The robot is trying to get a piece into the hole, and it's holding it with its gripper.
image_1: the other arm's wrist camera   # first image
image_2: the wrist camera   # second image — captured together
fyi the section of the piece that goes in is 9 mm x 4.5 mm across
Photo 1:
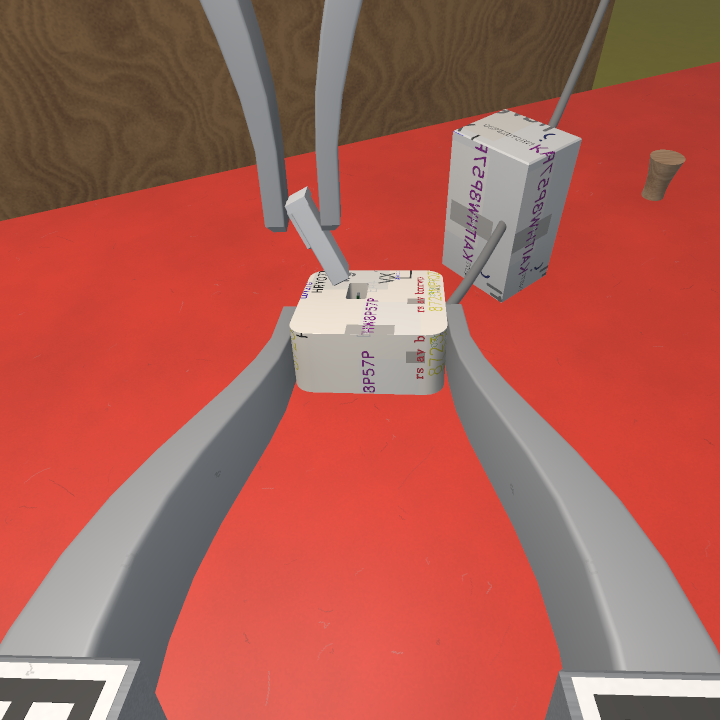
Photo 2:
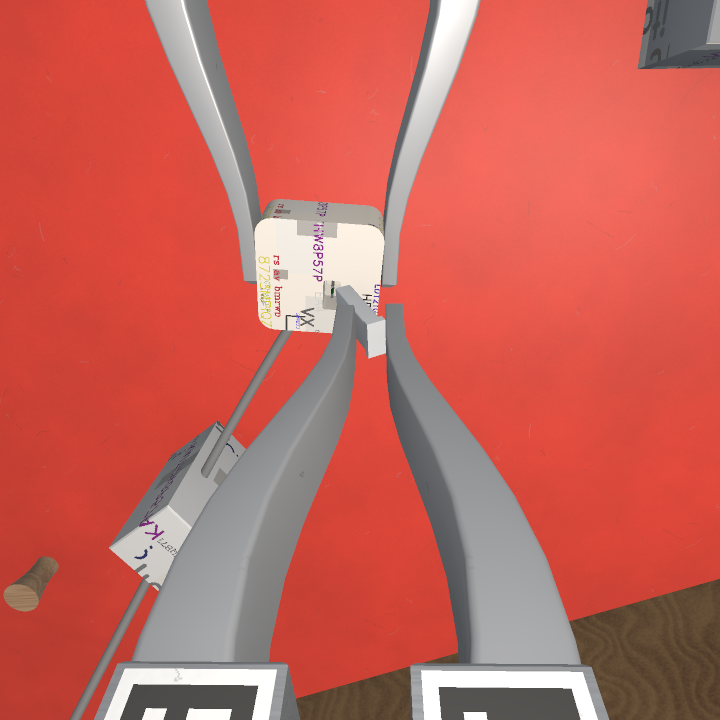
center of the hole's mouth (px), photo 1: [357, 290]
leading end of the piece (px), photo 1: [341, 276]
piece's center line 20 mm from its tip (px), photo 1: [300, 203]
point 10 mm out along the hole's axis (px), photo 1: [355, 253]
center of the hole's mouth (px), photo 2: [331, 295]
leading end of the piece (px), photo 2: [343, 299]
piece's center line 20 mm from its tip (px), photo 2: [373, 335]
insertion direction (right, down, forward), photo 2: [0.02, -0.57, 0.82]
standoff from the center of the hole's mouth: 5 mm
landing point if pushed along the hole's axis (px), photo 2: [344, 292]
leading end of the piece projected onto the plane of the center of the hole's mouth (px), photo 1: [342, 292]
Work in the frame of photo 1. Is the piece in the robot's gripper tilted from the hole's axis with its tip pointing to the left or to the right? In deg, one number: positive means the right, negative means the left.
+25
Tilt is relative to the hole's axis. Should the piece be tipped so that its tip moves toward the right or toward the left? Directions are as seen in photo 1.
Its tip should move toward the left.
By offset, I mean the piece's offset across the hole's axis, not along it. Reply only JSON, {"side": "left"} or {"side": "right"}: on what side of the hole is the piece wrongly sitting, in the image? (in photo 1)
{"side": "left"}
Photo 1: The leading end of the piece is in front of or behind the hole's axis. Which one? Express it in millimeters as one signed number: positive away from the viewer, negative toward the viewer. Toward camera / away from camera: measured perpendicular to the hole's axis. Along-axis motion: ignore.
-1
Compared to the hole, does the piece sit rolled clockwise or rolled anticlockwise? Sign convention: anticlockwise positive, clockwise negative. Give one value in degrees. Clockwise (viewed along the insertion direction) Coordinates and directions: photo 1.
+7
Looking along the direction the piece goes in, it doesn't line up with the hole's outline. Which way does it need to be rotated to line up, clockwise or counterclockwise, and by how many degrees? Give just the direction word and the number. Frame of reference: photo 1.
clockwise 7
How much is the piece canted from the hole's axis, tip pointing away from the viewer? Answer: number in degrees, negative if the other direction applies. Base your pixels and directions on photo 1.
-3
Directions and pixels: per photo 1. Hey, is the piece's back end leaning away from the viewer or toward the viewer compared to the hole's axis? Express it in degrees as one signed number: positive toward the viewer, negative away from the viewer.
-3
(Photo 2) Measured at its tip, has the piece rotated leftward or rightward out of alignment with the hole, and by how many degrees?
Leftward, 25°
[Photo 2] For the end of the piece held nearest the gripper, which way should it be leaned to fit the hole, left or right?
left
